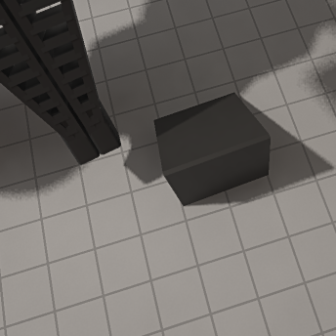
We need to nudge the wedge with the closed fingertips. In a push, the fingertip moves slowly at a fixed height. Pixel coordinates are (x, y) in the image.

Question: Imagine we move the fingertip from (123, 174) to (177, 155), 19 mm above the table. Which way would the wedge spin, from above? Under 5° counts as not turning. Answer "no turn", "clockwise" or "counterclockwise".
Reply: no turn
